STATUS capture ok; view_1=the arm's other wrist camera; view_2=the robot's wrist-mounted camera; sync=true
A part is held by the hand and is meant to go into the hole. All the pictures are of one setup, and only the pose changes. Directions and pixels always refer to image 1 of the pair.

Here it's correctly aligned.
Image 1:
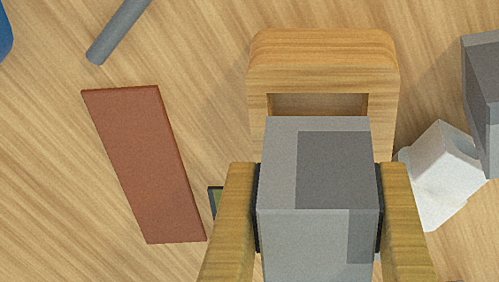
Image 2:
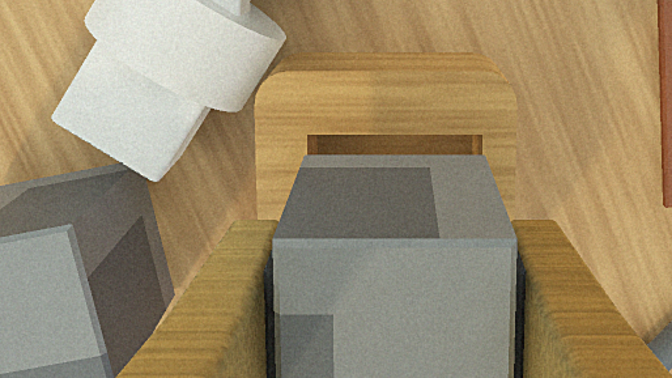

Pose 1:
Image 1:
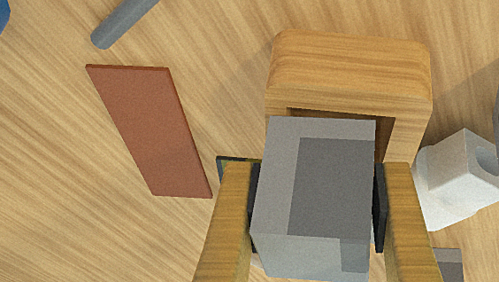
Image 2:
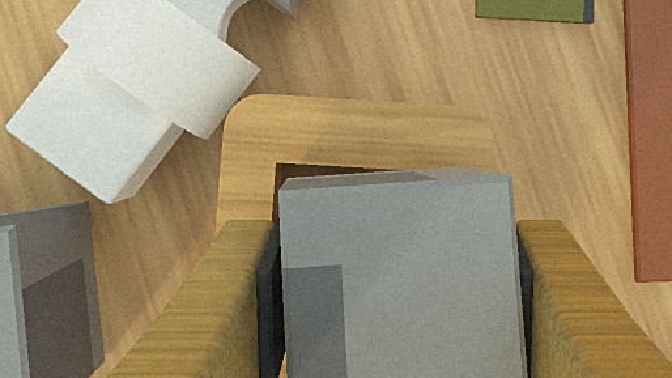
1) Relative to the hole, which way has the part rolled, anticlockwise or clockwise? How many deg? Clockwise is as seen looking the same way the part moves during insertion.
Anticlockwise, 7°
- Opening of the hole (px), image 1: (336, 143)
